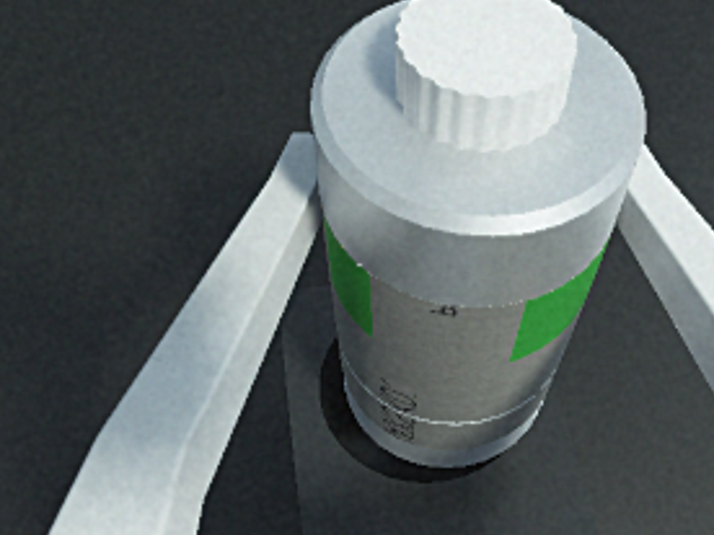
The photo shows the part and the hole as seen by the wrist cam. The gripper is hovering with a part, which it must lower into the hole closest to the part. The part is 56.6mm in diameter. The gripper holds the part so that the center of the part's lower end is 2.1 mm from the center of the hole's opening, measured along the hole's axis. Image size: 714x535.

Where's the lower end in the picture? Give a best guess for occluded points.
(444, 377)
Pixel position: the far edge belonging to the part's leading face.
(448, 299)
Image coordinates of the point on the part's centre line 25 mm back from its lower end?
(450, 340)
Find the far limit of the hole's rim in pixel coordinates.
(430, 293)
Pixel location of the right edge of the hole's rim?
(531, 386)
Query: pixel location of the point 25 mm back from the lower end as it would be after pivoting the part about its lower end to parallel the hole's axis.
(447, 341)
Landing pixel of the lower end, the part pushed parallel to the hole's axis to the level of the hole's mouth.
(444, 380)
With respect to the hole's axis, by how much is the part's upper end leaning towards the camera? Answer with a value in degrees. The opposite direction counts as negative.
-1
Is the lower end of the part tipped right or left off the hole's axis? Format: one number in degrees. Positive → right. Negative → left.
-1
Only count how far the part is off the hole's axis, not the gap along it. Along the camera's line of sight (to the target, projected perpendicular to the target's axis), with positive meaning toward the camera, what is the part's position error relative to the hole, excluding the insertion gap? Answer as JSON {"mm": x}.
{"mm": -1.4}
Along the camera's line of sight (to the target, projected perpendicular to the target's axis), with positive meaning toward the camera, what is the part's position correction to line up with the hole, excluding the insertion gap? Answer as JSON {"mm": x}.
{"mm": 1.4}
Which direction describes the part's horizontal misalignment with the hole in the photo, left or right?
Right
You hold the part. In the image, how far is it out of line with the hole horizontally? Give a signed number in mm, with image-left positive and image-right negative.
-5.5 mm
